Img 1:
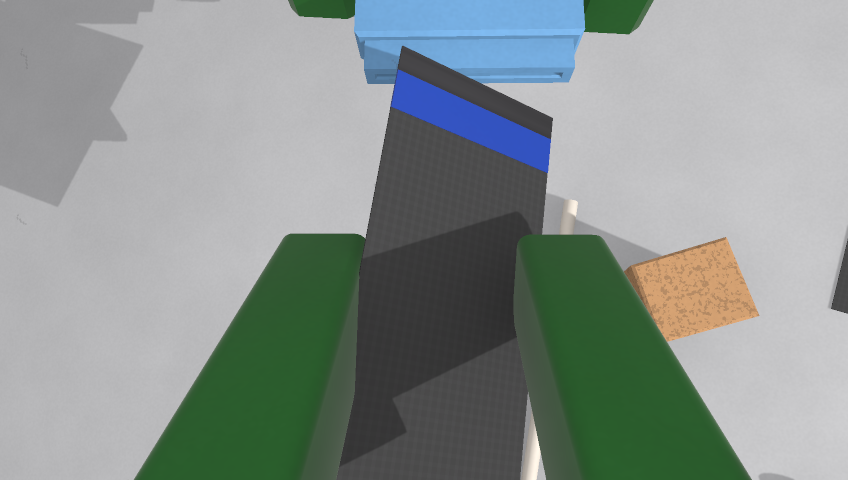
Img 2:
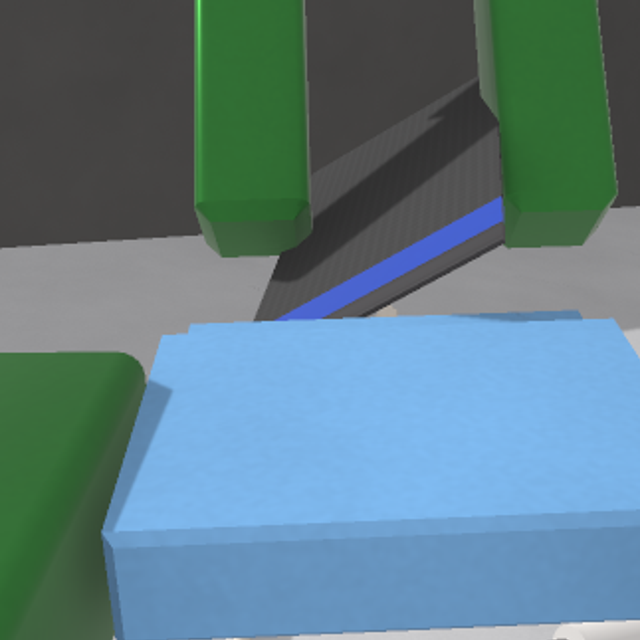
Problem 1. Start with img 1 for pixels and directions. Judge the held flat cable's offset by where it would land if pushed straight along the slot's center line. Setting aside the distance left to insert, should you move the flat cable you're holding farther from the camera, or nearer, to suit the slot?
Farther

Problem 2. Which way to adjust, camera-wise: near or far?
Far.

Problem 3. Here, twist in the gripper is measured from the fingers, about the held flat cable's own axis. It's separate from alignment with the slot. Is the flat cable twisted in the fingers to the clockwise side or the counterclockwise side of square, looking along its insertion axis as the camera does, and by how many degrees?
the clockwise side, 31 degrees

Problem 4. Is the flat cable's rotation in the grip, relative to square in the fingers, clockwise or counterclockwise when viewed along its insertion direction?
Clockwise

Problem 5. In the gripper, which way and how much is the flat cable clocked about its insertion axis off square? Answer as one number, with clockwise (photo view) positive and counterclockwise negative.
31°

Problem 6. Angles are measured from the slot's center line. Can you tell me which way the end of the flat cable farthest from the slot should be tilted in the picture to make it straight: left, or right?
Right

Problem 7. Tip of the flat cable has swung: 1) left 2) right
2

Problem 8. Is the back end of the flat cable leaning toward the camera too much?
Yes

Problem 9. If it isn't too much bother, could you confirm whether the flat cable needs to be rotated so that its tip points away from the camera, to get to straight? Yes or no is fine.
No

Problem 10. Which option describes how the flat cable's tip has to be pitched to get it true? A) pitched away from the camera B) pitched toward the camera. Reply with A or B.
B

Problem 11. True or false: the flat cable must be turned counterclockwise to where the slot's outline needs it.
True

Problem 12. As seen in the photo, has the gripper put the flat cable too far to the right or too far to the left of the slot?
It has put it too far to the right.

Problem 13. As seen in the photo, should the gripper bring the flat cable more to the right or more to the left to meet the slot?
It should bring it more to the left.
